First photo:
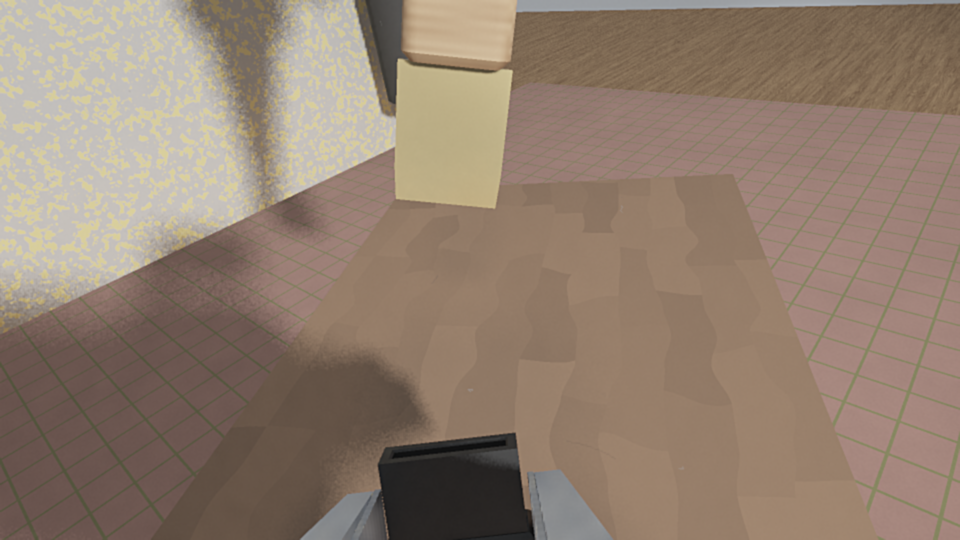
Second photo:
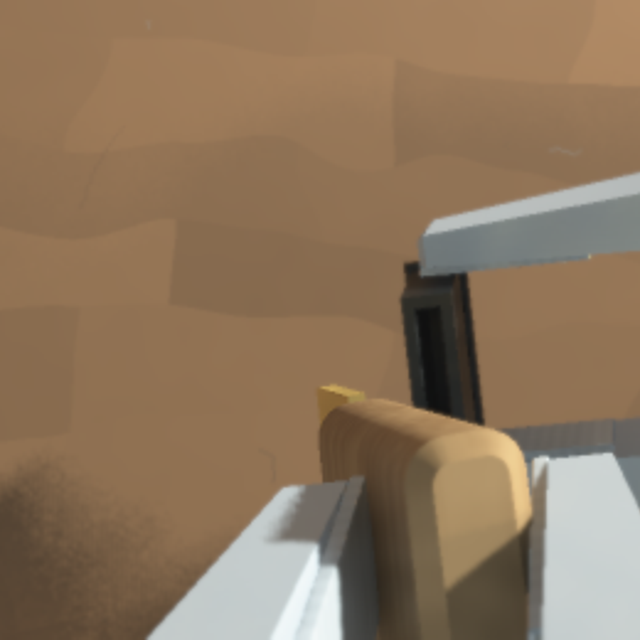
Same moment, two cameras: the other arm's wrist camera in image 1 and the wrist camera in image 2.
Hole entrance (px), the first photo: (448, 447)
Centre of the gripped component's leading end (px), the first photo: (445, 202)
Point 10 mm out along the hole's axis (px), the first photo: (443, 406)
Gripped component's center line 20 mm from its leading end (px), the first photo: (451, 118)
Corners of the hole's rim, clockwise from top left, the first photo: (393, 450), (505, 437), (505, 445), (390, 458)
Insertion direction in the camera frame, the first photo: [0.12, 0.99, 0.10]
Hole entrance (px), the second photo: (435, 381)
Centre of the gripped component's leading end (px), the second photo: (328, 473)
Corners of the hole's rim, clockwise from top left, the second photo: (415, 310), (438, 308), (454, 453), (432, 455)
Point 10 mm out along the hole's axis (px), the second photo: (430, 399)
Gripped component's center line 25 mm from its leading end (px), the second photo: (358, 493)
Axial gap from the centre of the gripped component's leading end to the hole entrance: 56.7 mm
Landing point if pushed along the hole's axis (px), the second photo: (378, 355)
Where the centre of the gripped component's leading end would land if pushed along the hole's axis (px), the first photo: (475, 428)

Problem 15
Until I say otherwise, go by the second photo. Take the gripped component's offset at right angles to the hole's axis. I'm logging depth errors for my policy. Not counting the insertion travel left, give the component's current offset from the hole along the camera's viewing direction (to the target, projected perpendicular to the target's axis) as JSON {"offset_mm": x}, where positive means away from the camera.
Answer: {"offset_mm": -1.3}

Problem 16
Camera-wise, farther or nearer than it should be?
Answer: Nearer

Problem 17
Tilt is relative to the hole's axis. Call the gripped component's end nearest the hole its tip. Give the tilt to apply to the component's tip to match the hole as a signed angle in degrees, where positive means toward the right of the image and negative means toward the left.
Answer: +12°

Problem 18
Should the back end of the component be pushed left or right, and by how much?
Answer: Left, 12°

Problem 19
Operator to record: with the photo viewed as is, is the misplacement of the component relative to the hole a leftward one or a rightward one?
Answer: Leftward

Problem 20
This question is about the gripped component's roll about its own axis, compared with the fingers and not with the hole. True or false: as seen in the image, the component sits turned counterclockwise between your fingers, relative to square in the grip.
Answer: True

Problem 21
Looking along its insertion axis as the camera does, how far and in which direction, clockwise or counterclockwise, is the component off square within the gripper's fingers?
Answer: It's 2° counterclockwise off square in the fingers.

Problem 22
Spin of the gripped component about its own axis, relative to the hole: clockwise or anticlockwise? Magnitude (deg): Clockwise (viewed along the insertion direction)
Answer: 0°

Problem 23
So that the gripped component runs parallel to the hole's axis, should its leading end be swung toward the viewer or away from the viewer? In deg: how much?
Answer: Toward, 20°

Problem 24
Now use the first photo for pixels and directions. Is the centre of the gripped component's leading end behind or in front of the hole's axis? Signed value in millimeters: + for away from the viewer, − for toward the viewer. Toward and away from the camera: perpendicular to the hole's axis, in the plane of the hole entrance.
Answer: 9.0

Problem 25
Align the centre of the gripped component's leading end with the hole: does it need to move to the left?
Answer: Yes
